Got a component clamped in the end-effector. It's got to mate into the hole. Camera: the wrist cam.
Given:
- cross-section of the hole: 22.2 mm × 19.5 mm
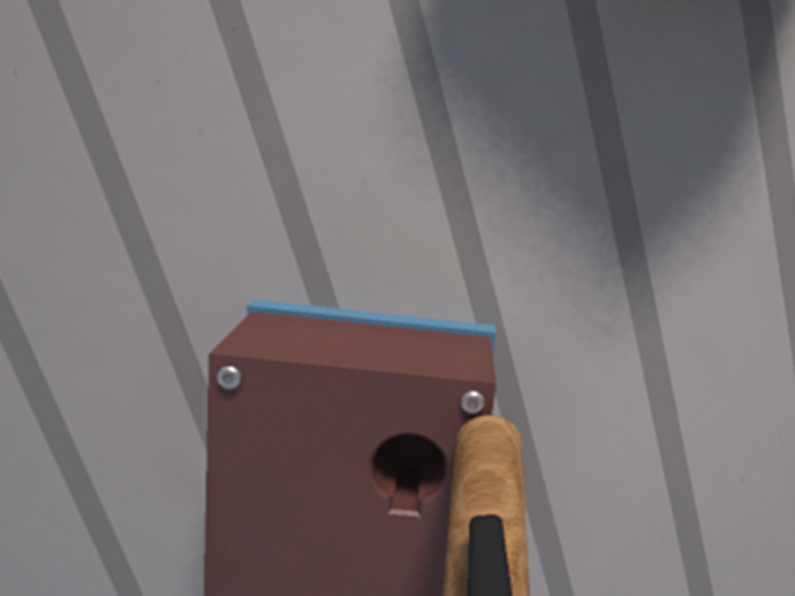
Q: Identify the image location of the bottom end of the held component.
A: (488, 444)
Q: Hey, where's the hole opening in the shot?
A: (408, 469)
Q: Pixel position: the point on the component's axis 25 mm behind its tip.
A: (487, 503)
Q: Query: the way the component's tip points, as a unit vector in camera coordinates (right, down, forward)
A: [0.01, -0.42, 0.91]
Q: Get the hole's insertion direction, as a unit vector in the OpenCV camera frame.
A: [-0.03, -0.29, 0.96]
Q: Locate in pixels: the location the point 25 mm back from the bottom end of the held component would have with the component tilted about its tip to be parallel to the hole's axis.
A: (492, 489)
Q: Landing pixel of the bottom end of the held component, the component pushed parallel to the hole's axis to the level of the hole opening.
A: (488, 441)
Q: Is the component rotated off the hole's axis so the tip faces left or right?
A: Right
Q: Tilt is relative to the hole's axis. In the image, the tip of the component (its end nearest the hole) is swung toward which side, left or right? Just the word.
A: right
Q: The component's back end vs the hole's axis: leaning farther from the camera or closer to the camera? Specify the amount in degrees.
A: Farther, 8 degrees
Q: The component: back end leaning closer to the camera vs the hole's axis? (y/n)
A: No
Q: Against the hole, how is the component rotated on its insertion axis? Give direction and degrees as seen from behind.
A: Anticlockwise 10°
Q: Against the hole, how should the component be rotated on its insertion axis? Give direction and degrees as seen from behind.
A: Clockwise 10°
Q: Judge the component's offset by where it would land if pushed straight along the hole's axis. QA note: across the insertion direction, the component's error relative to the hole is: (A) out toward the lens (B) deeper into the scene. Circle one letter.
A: A
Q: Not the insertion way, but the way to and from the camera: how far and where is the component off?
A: 8.8 mm too close to the camera
